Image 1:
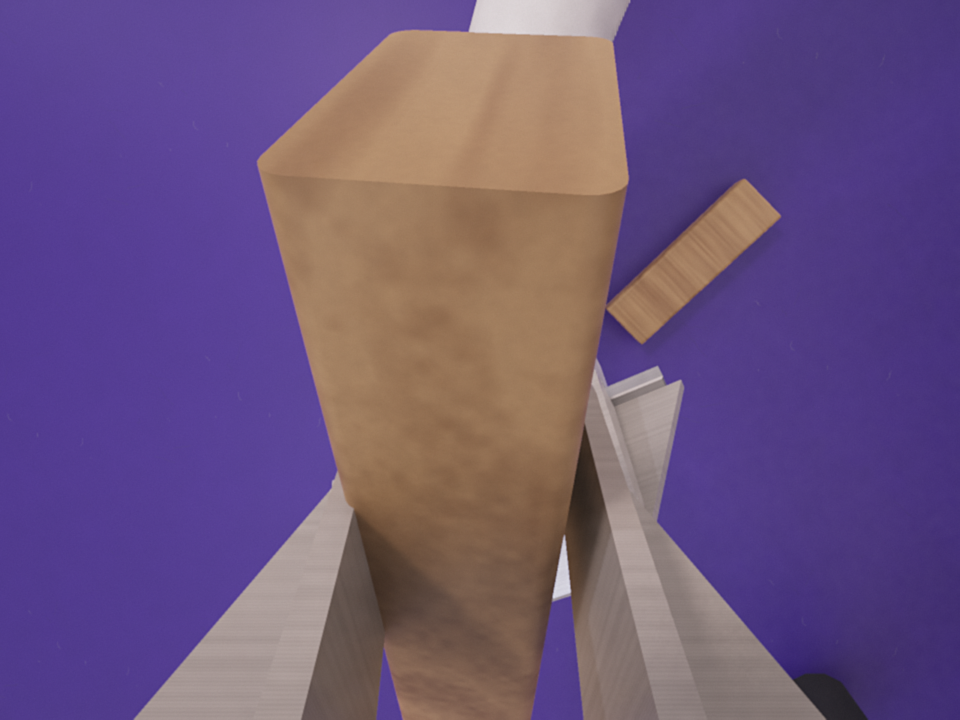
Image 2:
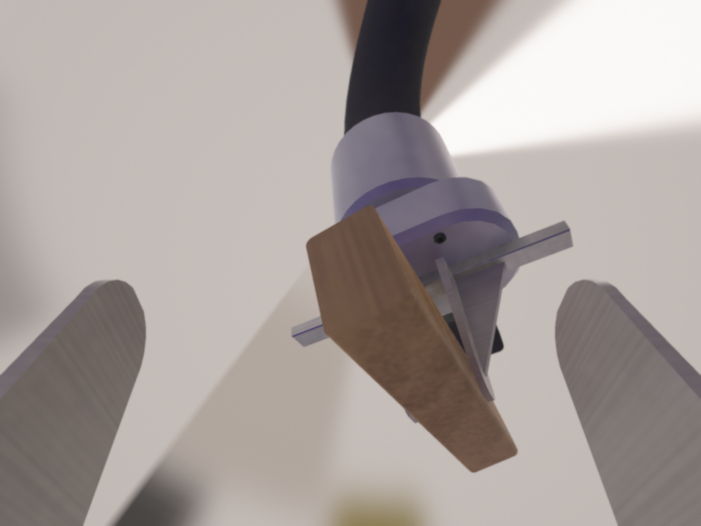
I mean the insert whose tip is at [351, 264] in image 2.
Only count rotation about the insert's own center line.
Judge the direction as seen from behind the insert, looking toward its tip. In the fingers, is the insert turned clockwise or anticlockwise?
Clockwise
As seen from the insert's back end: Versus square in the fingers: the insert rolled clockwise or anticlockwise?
Clockwise
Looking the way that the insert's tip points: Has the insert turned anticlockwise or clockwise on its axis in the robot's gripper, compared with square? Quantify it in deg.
Clockwise, 8 degrees
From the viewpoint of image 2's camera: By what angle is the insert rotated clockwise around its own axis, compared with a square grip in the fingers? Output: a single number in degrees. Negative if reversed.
-8
